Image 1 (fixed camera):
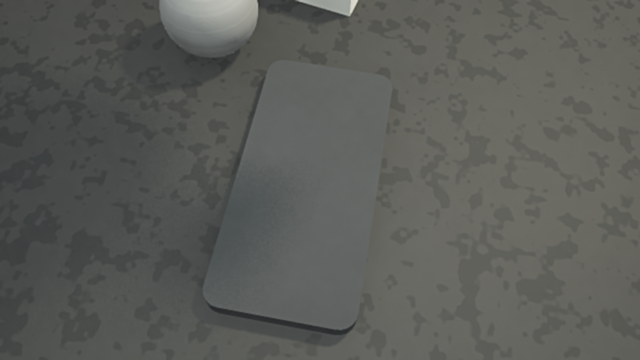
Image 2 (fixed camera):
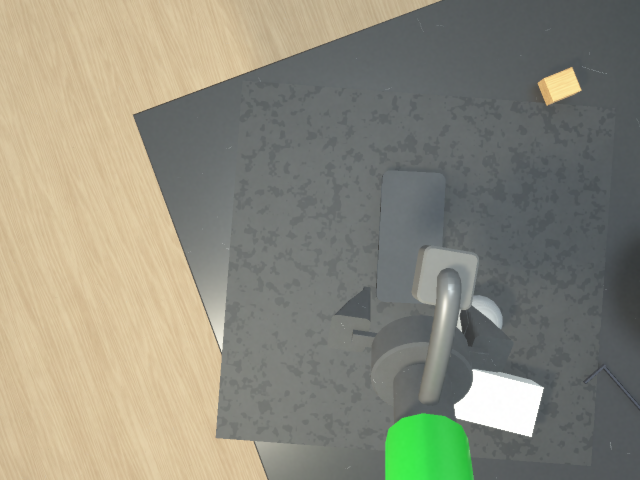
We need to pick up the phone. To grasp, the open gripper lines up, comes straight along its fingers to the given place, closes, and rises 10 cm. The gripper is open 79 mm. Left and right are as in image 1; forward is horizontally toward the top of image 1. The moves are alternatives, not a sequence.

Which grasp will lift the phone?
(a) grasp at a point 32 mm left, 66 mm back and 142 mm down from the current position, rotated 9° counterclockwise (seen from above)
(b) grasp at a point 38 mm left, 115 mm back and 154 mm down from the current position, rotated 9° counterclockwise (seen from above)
(b)

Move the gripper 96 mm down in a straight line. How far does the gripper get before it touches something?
All the way

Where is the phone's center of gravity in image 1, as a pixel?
(307, 181)

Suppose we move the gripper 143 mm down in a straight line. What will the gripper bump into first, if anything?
Nothing

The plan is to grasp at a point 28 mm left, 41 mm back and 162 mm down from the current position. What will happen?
A finger hits the ball on the way in.

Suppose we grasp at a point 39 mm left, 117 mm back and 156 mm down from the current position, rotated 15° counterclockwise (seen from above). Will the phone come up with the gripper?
Yes

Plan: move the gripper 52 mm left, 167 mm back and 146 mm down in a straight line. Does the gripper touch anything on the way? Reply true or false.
false

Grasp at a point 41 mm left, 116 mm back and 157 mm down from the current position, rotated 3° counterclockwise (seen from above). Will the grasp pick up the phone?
Yes.

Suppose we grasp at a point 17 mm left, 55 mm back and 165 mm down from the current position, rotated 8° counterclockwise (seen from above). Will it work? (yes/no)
no

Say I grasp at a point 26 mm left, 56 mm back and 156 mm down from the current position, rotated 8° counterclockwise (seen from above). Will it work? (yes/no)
yes
